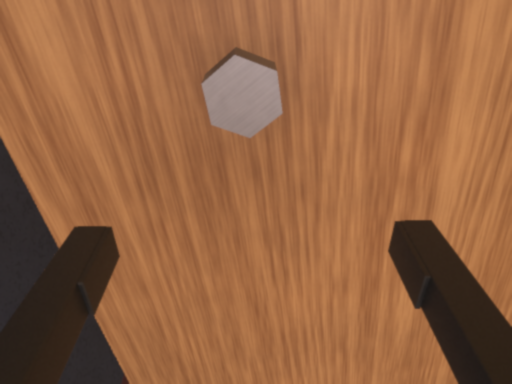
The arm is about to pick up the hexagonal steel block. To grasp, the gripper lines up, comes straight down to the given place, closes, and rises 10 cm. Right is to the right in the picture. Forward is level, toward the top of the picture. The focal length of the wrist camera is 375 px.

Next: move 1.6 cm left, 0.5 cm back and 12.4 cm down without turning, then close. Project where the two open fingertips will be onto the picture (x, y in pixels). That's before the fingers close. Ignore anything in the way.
(155, 106) and (291, 104)

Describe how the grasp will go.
It's held firmly, and lifts cleanly.
